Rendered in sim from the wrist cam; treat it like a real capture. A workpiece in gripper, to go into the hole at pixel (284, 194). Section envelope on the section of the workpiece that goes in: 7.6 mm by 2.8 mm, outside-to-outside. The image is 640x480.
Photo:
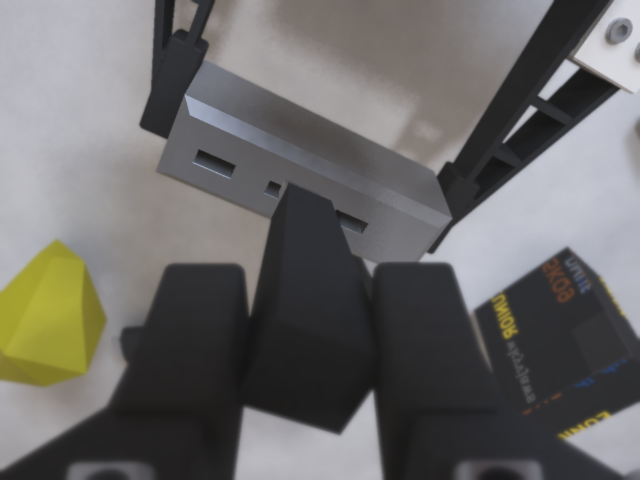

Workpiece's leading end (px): (300, 192)
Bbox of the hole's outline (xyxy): [263, 180, 304, 207]
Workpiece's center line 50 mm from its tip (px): (311, 378)
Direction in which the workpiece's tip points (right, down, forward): [-0.06, -0.49, 0.87]
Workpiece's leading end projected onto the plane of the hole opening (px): (301, 168)
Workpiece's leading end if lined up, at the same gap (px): (281, 219)
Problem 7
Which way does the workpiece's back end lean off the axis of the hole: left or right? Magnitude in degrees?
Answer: Right, 2.4°
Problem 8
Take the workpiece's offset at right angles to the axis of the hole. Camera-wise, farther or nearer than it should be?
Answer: Nearer
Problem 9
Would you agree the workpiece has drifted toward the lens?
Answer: Yes
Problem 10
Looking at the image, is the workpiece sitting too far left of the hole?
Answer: No
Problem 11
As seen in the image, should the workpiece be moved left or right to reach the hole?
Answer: Left
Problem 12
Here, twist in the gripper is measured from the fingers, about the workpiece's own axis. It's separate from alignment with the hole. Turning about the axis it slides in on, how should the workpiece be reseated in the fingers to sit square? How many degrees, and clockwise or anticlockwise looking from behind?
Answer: 26.3 degrees anticlockwise
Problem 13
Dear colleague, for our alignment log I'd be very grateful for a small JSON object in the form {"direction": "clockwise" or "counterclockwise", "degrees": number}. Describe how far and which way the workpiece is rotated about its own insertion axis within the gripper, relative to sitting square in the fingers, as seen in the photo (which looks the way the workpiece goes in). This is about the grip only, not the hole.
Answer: {"direction": "clockwise", "degrees": 26.3}
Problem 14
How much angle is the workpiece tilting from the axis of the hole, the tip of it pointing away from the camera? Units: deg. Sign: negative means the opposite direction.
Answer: 5.6
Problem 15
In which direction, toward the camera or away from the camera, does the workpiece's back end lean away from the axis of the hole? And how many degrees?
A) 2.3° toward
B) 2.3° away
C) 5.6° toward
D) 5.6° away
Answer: C
